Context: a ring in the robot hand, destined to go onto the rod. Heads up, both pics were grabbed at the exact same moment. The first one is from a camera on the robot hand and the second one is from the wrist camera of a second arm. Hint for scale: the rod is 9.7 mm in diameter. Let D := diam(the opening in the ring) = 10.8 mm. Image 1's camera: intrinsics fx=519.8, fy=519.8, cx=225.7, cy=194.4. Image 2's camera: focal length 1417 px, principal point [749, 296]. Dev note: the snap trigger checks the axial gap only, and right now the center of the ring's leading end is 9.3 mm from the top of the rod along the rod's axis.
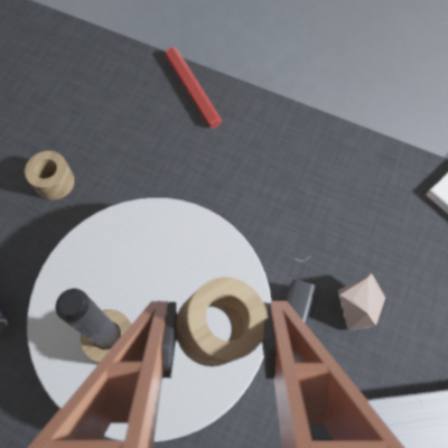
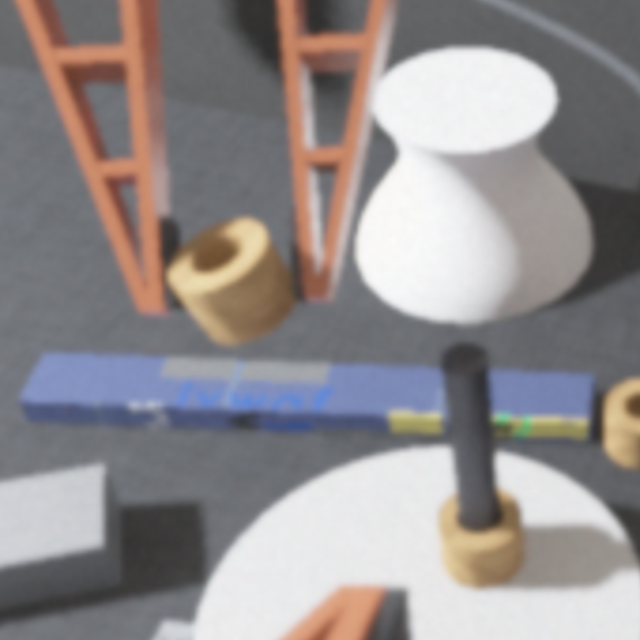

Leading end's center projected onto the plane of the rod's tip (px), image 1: [211, 334]
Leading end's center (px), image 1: [210, 328]
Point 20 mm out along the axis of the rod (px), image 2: [456, 279]
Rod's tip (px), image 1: [70, 303]
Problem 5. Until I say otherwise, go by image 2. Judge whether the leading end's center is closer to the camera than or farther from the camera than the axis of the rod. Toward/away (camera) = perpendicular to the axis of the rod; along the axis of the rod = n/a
Farther
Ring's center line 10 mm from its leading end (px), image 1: [222, 321]
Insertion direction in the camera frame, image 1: [-0.01, 0.42, 0.91]
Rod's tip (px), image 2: [463, 353]
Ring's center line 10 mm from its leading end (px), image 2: [229, 273]
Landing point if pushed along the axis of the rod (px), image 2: [261, 342]
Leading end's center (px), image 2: [253, 308]
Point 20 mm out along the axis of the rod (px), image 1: [49, 284]
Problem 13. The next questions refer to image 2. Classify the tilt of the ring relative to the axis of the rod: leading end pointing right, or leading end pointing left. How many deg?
Right, 17°
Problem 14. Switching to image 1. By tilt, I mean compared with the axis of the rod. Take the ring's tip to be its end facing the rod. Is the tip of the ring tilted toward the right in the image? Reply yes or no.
no
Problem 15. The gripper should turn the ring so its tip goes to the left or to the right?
So the tip goes to the right.
